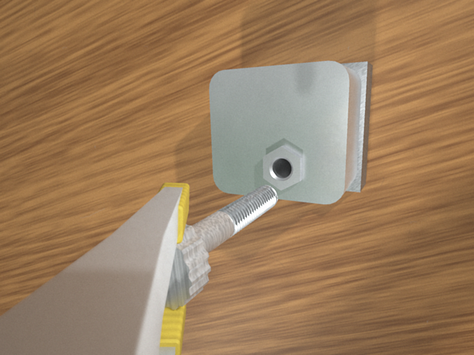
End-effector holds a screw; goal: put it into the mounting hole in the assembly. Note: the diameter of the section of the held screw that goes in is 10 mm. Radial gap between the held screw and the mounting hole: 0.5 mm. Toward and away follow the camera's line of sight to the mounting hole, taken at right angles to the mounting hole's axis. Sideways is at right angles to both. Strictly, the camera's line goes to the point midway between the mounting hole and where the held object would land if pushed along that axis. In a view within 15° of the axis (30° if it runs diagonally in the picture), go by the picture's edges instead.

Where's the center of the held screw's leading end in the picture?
(267, 196)
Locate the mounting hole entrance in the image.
(281, 168)
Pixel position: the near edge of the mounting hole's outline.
(289, 163)
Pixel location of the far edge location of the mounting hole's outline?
(273, 173)
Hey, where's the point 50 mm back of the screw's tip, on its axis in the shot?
(187, 247)
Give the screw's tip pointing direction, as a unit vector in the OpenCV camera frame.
[0.54, -0.25, 0.81]
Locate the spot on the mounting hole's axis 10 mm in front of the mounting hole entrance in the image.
(274, 172)
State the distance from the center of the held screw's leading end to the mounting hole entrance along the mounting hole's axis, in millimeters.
41.8 mm
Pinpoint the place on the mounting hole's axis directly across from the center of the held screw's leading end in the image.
(246, 186)
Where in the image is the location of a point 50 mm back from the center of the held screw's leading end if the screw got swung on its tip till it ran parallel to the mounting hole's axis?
(198, 241)
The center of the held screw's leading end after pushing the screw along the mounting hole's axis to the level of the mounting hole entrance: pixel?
(298, 175)
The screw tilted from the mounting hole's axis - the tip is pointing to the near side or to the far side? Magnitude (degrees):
Near side, 6°
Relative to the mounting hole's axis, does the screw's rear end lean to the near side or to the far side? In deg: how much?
Far side, 6°
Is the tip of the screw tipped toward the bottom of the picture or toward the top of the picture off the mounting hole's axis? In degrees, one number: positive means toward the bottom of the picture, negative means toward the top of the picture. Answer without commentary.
0
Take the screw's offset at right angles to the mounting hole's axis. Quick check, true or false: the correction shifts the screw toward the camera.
False
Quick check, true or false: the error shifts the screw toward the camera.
True
